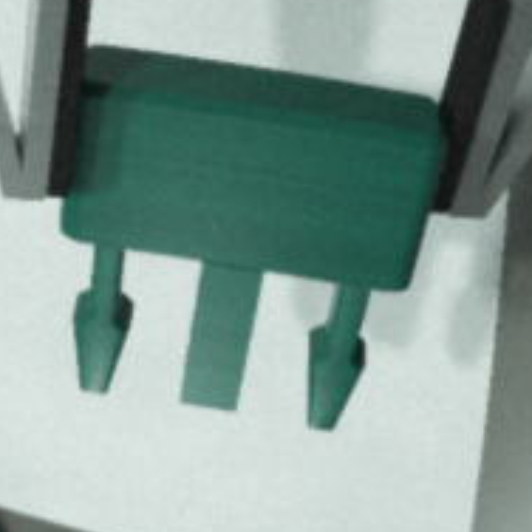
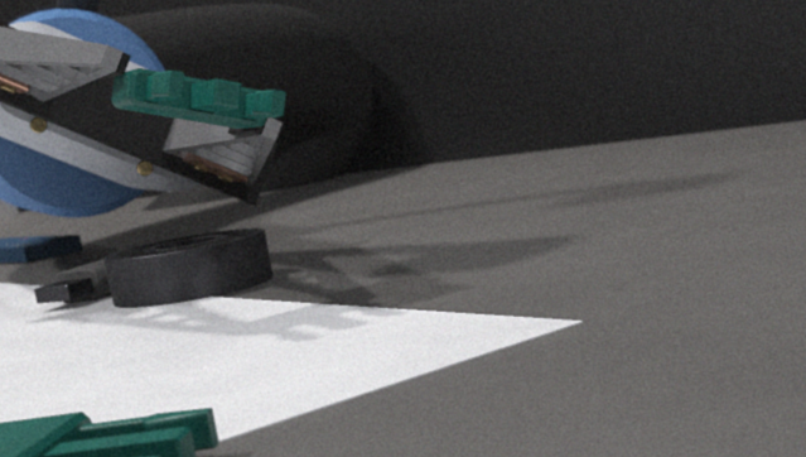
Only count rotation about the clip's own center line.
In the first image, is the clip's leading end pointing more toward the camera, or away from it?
away
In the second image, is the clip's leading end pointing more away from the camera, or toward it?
toward
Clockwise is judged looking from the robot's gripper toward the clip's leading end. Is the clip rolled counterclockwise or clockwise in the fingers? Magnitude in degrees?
clockwise, 14 deg
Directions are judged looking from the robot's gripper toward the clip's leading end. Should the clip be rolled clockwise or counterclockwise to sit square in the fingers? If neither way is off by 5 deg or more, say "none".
counterclockwise
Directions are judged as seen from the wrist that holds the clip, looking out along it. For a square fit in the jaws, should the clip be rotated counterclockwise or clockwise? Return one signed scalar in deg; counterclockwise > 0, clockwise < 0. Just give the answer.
14
